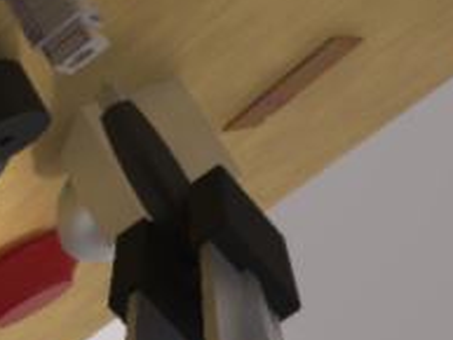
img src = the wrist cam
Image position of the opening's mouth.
(81, 57)
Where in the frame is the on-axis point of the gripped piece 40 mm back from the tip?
(187, 229)
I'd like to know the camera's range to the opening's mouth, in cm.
19.8 cm
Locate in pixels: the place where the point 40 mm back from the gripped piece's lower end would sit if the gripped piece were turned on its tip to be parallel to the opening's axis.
(187, 228)
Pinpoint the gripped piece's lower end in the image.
(103, 89)
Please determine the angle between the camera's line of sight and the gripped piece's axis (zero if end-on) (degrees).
70°
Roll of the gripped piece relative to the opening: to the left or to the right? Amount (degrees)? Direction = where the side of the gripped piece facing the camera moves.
Hard to tell from this view: somewhere between 40° left and 2° left. I'd look again from closer, or from another side.
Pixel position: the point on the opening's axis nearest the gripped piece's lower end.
(99, 86)
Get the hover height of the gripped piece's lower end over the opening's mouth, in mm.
9.2 mm
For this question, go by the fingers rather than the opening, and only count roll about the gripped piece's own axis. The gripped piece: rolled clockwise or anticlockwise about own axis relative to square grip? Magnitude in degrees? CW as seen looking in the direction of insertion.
Unclear from this view: probably between 11° anticlockwise and 49° anticlockwise. I'd look again from closer, or from another side.
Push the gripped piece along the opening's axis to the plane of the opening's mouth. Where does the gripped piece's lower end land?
(86, 60)
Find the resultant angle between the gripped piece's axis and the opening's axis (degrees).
0°
